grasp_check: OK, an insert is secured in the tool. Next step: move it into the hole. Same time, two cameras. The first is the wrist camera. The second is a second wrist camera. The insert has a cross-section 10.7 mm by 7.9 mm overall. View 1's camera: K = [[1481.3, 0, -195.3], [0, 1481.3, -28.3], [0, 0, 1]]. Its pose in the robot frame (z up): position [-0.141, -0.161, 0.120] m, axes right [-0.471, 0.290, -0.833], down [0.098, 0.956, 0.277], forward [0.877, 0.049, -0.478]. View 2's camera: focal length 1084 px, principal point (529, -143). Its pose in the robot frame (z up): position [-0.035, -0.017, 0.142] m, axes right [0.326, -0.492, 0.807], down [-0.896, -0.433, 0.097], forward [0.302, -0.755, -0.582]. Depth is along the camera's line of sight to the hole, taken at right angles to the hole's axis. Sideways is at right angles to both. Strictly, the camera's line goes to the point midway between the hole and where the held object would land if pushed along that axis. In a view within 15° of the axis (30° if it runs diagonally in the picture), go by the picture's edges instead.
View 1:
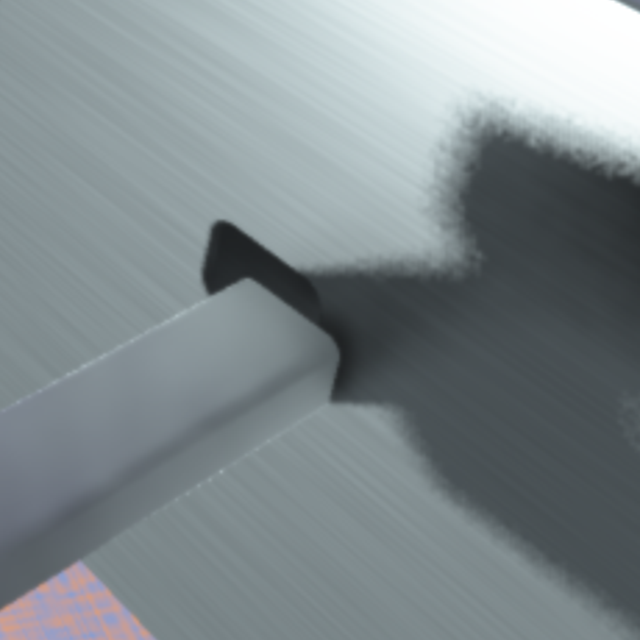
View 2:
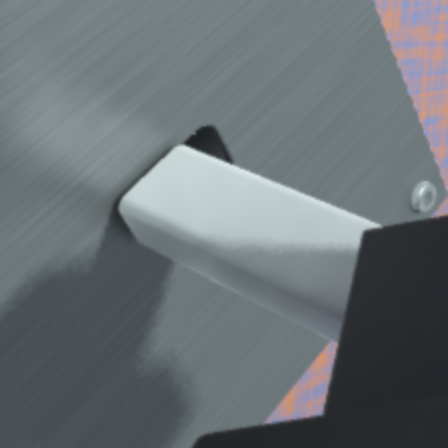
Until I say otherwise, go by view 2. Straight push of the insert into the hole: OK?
Not yet. Shift the insert 2.8 mm up in the image and 3.6 mm away from the camera. Then guide it straight in.
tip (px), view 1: (283, 342)
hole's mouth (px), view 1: (258, 292)
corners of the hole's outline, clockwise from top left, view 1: (213, 211), (324, 293), (303, 375), (198, 291)
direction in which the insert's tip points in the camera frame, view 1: [0.83, -0.28, 0.48]
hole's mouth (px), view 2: (189, 178)
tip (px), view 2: (163, 194)
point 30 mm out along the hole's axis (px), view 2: (361, 253)
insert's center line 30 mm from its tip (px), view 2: (337, 273)
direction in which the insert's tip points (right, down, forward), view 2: [-0.81, -0.10, 0.58]
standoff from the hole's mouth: 1.0 mm
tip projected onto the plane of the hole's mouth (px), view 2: (158, 191)
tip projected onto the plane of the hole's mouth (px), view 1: (291, 337)
